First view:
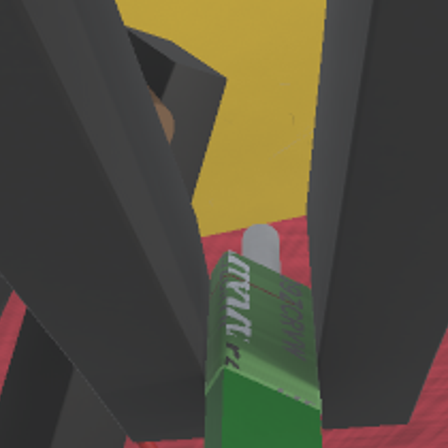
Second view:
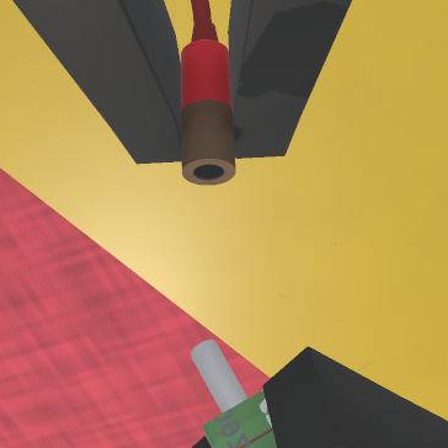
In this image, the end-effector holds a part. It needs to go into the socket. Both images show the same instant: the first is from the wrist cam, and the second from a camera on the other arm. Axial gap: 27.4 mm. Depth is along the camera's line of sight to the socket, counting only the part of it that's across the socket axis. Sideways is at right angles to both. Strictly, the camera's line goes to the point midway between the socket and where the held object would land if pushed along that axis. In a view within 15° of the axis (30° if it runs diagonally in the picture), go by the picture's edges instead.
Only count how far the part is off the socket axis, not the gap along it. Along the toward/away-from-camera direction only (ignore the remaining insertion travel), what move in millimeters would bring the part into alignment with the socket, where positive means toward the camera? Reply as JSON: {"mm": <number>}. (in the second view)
{"mm": 2.5}
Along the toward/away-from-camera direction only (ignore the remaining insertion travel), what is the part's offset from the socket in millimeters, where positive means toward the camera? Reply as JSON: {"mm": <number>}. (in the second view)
{"mm": -2.5}
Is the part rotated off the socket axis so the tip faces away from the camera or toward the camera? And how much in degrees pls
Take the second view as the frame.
Away, 7°
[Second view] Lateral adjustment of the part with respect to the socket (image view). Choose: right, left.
Right
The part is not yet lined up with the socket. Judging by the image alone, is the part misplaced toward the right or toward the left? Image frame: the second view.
Toward the left
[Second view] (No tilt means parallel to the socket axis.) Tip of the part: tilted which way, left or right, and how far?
27° to the left
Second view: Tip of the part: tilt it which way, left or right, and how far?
27° to the right
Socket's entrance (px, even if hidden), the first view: (142, 133)
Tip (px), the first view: (260, 238)
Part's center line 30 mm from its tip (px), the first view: (263, 392)
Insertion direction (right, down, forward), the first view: [-0.43, -0.58, 0.69]
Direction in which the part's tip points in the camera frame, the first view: [0.01, -0.52, 0.85]
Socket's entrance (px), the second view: (208, 172)
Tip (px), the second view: (202, 347)
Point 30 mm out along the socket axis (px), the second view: (214, 360)
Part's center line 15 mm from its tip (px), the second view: (255, 441)
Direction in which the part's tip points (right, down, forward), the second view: [-0.48, -0.66, 0.58]
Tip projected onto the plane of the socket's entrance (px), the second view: (198, 180)
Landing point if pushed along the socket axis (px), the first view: (162, 120)
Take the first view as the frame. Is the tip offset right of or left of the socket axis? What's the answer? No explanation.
Right
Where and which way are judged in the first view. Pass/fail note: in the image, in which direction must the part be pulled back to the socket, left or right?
Left
